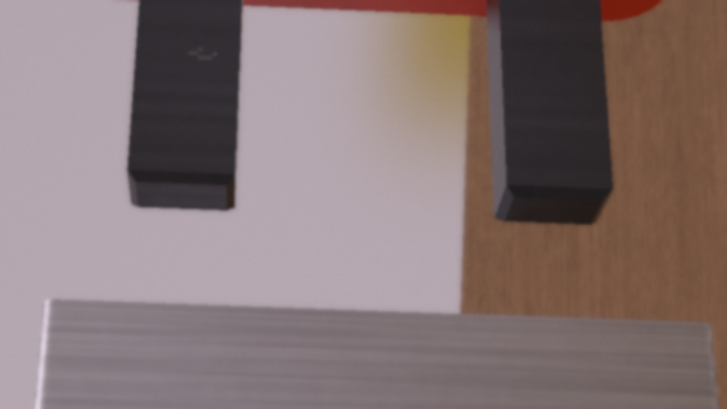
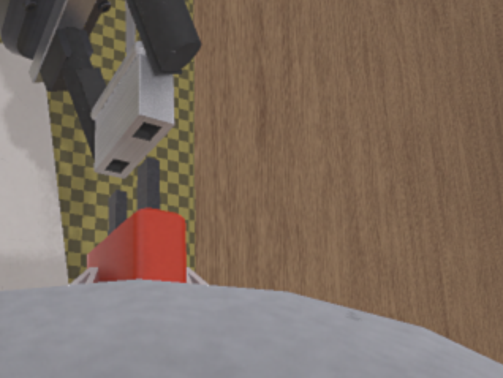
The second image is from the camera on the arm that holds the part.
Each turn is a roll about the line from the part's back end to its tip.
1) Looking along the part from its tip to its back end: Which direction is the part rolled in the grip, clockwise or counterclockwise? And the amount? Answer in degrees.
Counterclockwise, 25 degrees

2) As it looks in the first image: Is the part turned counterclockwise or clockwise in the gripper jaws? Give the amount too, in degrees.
Counterclockwise, 25 degrees
